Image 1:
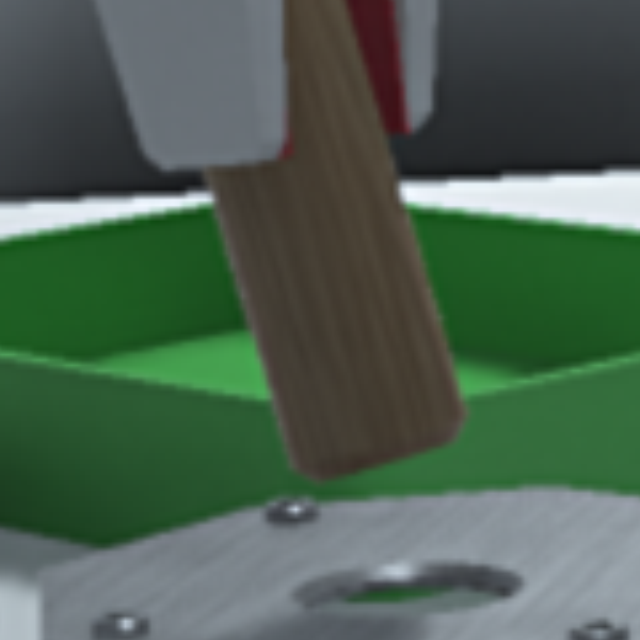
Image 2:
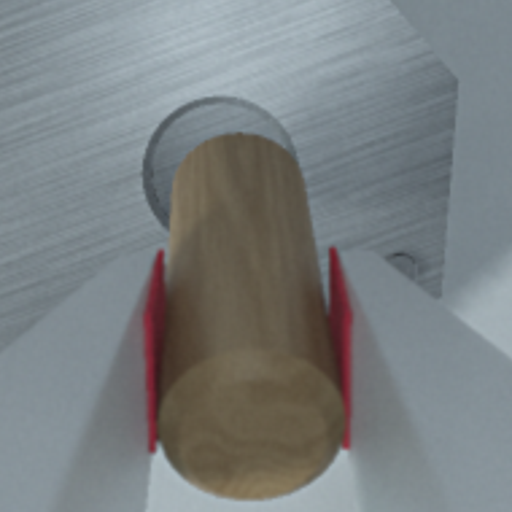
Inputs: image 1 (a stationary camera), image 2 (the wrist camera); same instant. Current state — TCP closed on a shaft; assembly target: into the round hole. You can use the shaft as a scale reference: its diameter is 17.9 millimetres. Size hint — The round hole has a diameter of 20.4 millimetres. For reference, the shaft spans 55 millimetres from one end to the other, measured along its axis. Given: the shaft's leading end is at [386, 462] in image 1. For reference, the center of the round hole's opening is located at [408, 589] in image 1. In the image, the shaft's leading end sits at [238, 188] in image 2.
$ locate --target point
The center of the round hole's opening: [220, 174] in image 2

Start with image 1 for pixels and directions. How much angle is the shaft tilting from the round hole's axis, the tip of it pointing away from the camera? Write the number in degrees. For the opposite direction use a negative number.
-10
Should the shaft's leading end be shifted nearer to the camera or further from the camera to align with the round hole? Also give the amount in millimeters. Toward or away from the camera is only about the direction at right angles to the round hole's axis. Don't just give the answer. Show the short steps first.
Tip at [386, 462], round hole at [408, 589]
Gap along the axis ≈ 13.2 mm
Pushed straight in, it lands at [393, 594]
Its miss has a component of 4.7 px nearer to the camera
Scale that way ≈ 2.32 px/mm
Offset = 4.7 / 2.32 = 2.0 mm
=> 2.0 mm further
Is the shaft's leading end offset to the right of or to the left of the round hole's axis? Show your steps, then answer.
Tip at [386, 462], round hole at [408, 589]
Gap along the axis ≈ 13.2 mm
Pushed straight in, it lands at [393, 594]
Its miss has a component of 15.2 px to the left
Scale that way ≈ 10.24 px/mm
Offset = 15.2 / 10.24 = 1.5 mm
=> left
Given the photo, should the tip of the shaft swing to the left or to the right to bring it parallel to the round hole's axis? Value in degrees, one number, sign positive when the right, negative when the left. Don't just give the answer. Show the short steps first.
Tip at [386, 462]
30 mm back along its center line: [298, 166]
If it were straight, that would be at [369, 156]
The difference has a component of 72.4 px to the left
At about 10.34 px/mm, that's 72.4 / 10.34 = 7.0 mm
Its back end leans asin(7.0 / 30) = 13° that way, so its tip points to the right
=> -13
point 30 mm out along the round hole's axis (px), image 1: [391, 287]
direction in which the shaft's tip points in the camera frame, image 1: [0.29, 0.96, -0.02]
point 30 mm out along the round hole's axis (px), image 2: [218, 210]
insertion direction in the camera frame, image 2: [-0.03, -0.20, 0.98]
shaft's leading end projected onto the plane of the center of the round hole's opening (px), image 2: [237, 174]
